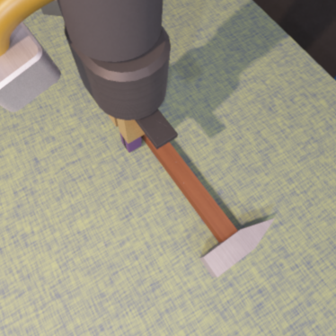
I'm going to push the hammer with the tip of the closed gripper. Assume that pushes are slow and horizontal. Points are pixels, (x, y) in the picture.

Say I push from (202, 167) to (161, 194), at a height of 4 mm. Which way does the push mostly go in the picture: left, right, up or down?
left

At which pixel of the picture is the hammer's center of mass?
(225, 236)

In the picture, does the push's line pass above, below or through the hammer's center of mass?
Above it

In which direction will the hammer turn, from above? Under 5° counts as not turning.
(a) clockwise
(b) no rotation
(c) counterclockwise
c
